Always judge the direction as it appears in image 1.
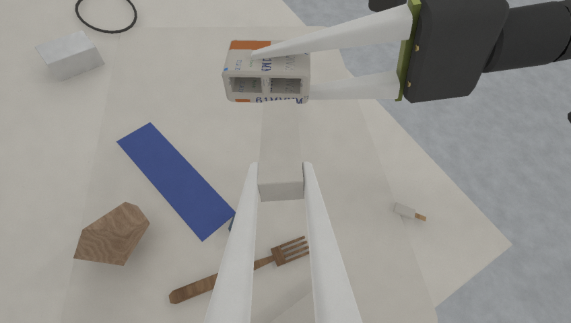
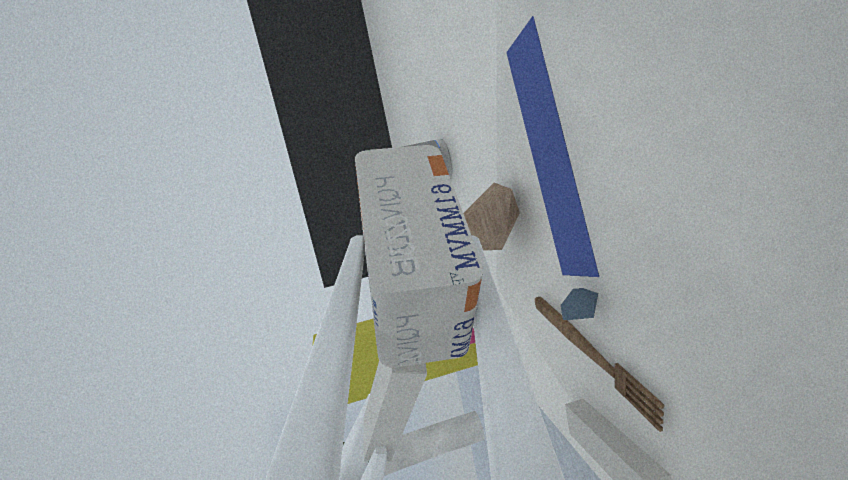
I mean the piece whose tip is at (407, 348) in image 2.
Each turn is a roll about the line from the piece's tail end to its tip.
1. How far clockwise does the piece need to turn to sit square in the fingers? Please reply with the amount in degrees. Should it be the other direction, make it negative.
+5
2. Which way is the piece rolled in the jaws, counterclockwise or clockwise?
Counterclockwise
